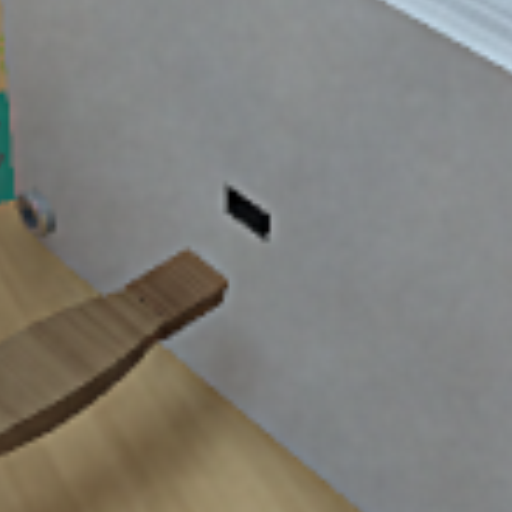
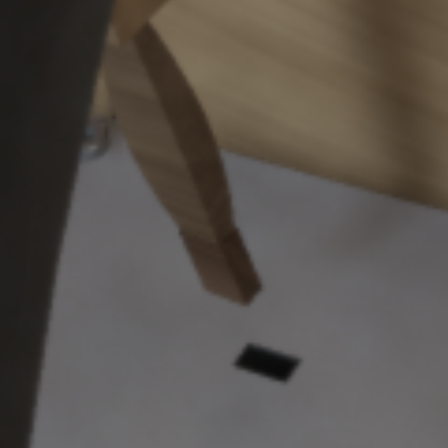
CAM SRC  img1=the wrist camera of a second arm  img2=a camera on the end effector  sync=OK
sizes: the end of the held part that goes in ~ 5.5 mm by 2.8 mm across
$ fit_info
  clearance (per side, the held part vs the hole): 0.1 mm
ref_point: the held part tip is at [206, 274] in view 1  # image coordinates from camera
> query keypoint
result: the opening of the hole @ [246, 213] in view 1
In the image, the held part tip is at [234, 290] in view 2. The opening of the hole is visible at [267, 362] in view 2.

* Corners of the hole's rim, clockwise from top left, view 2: [249, 344], [299, 360], [285, 380], [235, 364]
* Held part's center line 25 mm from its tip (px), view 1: [13, 394]
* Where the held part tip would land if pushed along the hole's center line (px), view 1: [268, 238]
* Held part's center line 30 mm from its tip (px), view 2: [139, 66]
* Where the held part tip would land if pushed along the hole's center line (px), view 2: [245, 346]
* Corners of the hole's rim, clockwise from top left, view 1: [227, 186], [267, 215], [266, 239], [226, 210]
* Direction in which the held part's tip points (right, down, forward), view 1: [0.70, -0.40, 0.59]
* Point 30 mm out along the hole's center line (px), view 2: [226, 137]
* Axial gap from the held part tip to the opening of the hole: 8 mm
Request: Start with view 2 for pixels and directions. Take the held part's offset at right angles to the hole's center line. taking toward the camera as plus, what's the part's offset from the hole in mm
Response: -3 mm
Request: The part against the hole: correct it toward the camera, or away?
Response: toward the camera
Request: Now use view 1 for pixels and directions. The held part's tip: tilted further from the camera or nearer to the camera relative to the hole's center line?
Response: Further
